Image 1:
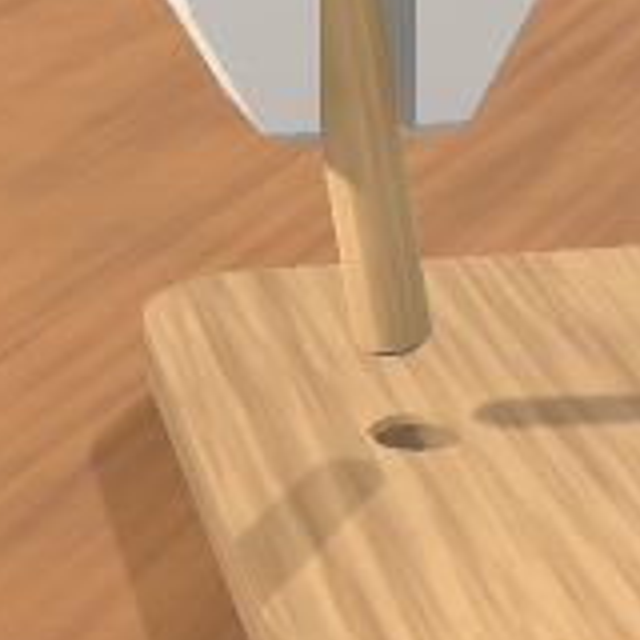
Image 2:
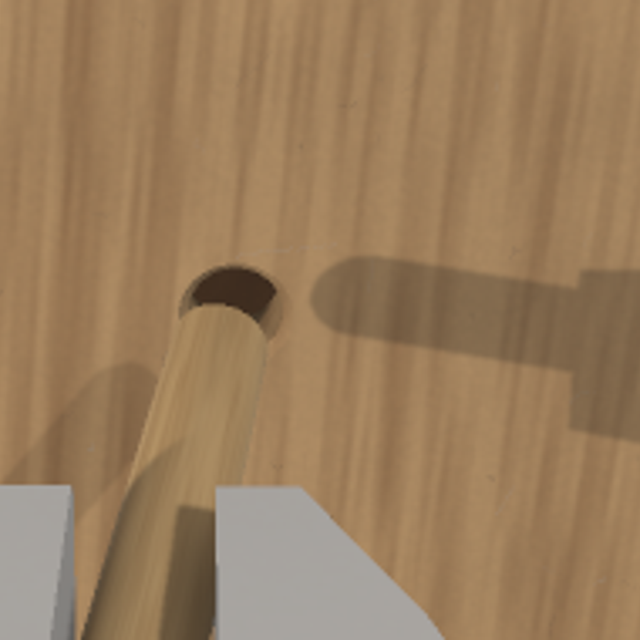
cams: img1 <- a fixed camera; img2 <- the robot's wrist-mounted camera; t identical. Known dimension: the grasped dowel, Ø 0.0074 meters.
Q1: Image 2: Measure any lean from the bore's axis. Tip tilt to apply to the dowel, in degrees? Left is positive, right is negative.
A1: +10°

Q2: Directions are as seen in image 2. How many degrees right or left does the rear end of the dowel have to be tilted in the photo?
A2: 10° right.

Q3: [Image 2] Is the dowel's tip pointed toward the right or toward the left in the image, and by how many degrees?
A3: Toward the right, 10°

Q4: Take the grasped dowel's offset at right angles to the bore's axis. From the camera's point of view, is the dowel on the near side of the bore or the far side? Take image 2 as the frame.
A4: The near side.

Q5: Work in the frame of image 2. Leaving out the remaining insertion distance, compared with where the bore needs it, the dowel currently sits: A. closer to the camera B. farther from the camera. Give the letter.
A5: A

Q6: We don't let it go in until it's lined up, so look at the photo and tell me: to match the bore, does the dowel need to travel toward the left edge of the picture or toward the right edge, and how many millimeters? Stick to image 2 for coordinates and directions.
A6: Toward the right edge, 1.2 mm

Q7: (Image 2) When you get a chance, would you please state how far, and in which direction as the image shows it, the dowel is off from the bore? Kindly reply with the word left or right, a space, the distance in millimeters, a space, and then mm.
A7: left 1.2 mm

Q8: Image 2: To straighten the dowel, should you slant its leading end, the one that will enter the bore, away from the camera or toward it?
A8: away
